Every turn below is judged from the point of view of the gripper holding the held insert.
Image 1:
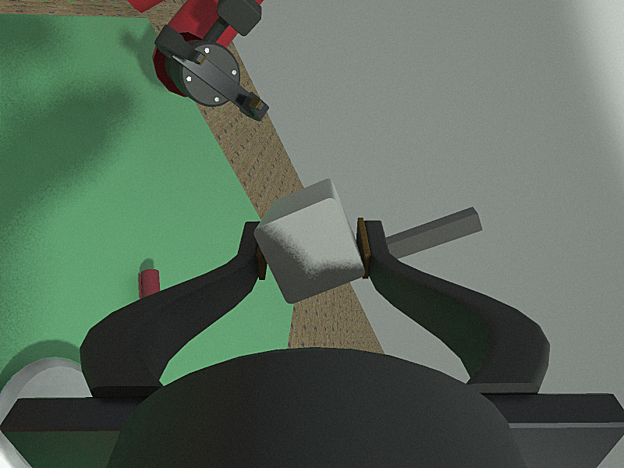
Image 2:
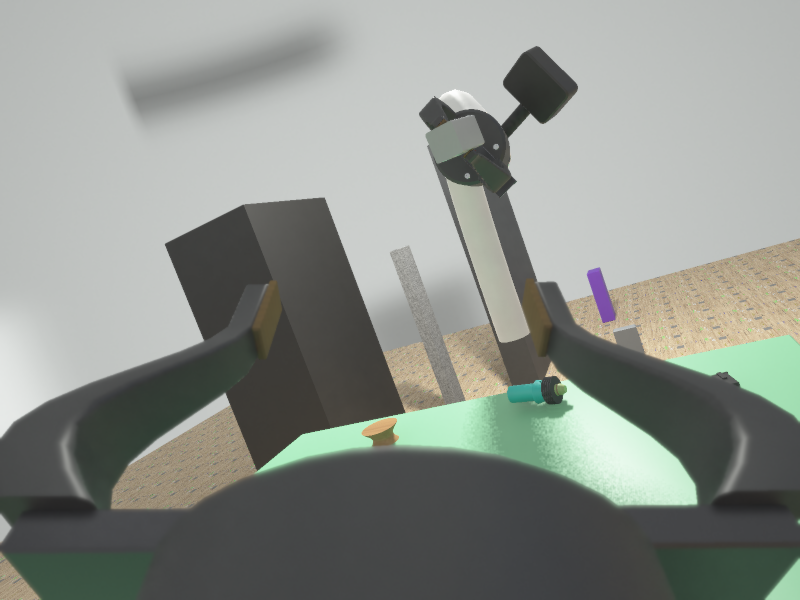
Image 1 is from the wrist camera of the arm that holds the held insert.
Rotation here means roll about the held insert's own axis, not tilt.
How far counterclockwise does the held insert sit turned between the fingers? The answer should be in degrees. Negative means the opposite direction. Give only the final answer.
+23
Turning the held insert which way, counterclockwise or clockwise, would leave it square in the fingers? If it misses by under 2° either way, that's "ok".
Clockwise
